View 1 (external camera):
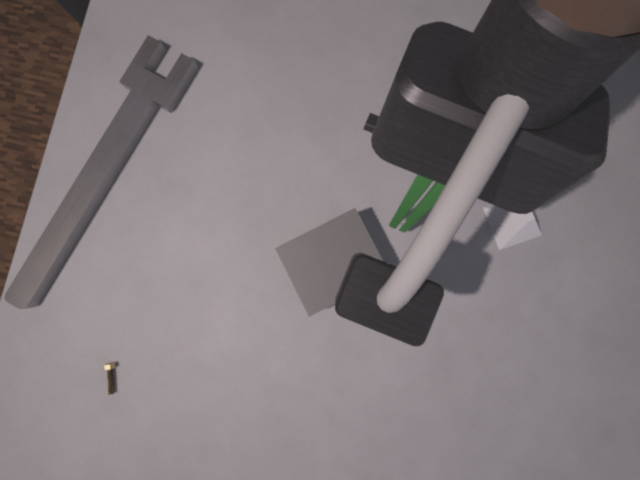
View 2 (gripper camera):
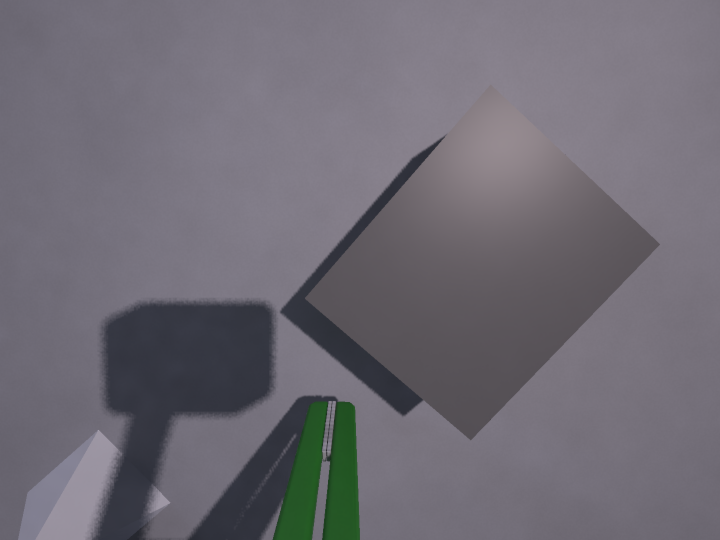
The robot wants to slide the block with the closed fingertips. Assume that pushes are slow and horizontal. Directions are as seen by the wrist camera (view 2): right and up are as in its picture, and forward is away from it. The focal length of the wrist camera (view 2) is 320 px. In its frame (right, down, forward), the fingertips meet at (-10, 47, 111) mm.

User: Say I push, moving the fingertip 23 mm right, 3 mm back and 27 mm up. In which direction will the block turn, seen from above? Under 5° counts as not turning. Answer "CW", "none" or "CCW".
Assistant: none

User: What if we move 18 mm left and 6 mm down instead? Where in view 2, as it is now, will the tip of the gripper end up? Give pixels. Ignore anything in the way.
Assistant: (281, 422)

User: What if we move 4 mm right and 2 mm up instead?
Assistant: (343, 398)
